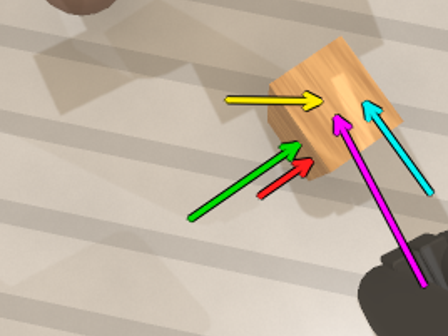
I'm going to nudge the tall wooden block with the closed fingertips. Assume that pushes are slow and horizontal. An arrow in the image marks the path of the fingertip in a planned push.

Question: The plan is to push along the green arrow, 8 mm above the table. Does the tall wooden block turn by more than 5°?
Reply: No
